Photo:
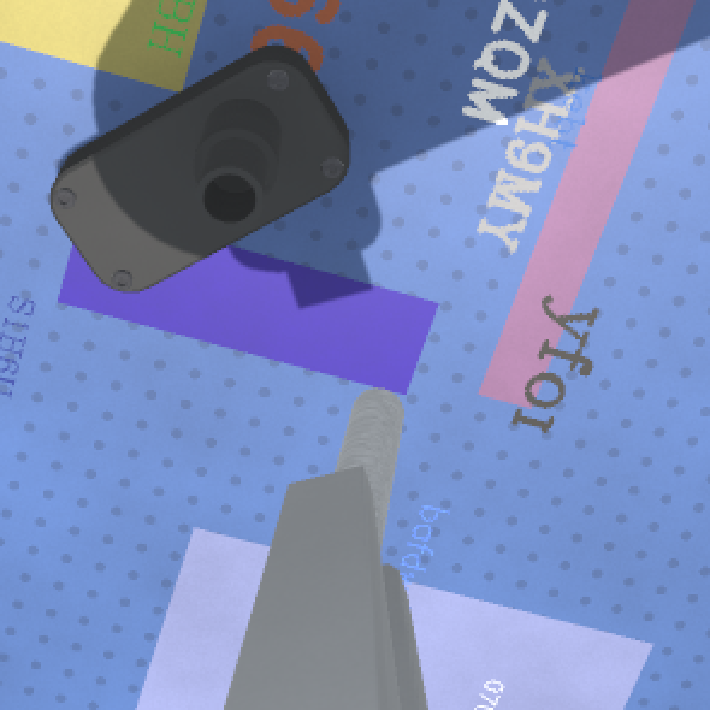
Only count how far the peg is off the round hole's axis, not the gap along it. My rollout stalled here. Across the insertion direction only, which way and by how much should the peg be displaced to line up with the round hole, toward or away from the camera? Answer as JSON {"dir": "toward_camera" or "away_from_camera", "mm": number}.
{"dir": "toward_camera", "mm": 19}
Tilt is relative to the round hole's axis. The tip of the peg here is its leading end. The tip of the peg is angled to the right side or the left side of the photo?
It is angled to the right side.
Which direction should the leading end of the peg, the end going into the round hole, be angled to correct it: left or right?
left
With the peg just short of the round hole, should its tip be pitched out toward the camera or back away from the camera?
Out toward the camera
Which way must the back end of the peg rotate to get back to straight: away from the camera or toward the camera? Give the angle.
Away from the camera, 11°
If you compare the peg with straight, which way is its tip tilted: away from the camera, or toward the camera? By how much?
Away from the camera, 11 degrees
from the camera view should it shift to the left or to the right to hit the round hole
to the left
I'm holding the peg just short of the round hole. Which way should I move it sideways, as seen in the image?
Left.
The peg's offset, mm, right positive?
30 mm
